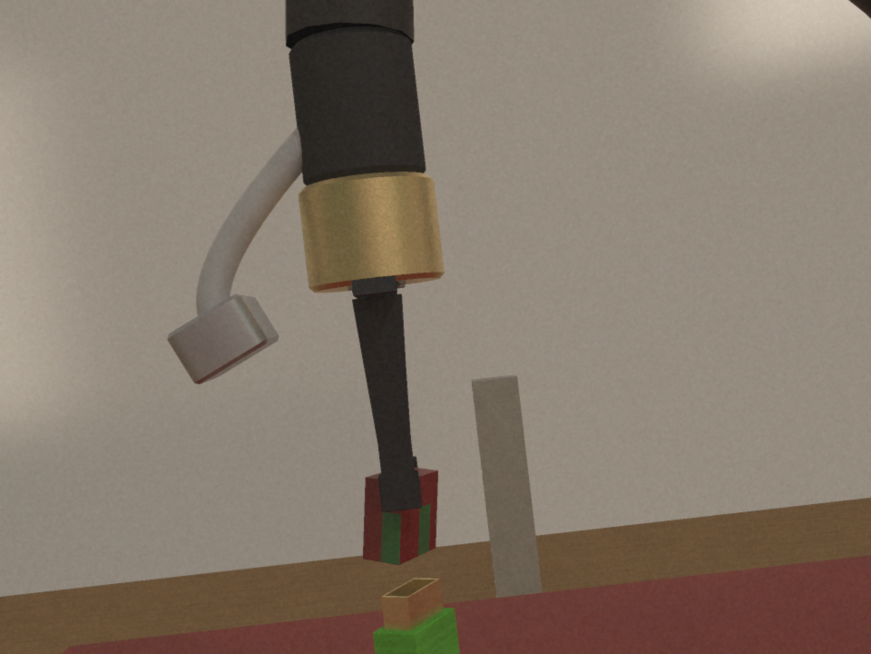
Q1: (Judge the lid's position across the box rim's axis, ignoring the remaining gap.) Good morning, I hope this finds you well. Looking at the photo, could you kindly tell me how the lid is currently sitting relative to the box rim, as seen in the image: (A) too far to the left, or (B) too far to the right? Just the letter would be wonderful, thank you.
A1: A
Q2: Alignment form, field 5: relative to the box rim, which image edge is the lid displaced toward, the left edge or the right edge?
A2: Left edge
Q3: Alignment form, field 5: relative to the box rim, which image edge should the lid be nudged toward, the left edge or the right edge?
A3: Right edge
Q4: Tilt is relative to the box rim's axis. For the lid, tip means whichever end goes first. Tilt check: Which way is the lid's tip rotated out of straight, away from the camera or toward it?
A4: The tip is rotated 2° away from the camera.
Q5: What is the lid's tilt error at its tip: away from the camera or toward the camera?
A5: The tip is off by 2° away from the camera.
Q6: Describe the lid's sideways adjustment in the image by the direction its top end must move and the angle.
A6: Left, 8°
